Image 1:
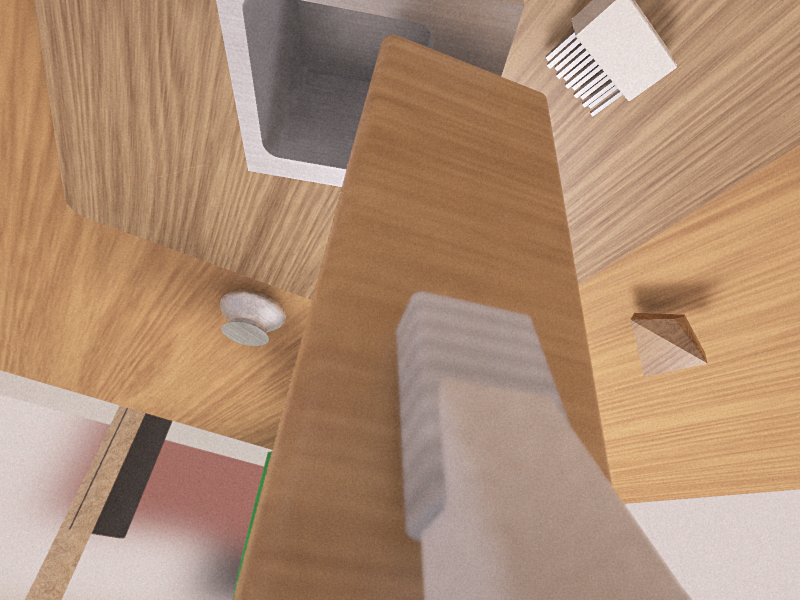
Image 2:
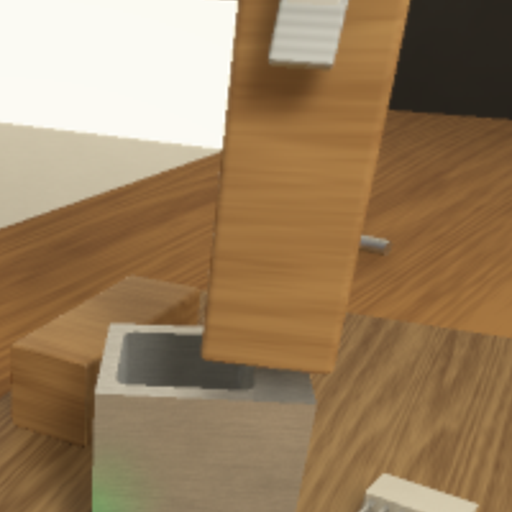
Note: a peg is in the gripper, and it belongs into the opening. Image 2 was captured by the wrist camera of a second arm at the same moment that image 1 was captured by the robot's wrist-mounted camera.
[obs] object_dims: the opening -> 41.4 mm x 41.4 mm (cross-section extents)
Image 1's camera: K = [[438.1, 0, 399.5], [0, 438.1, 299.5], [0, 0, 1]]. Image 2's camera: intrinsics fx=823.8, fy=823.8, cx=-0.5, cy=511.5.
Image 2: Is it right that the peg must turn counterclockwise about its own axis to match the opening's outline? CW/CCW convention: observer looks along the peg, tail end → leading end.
Yes
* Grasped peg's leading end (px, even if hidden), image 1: (437,137)
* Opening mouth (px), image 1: (337,100)
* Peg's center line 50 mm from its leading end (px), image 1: (423,307)
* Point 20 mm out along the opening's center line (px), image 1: (321,150)
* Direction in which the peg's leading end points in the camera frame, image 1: [0.10, -0.81, 0.57]
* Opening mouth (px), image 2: (184,359)
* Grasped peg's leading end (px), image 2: (271,343)
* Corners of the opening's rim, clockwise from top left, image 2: (124,331), (248,336), (255,391), (114,384)
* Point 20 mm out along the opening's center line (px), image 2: (190,298)
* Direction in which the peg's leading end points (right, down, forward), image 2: [0.04, 0.82, 0.57]
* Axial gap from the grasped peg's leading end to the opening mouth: 7 mm
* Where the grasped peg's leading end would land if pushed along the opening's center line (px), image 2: (268,363)
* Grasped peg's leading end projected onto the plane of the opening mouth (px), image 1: (439,121)
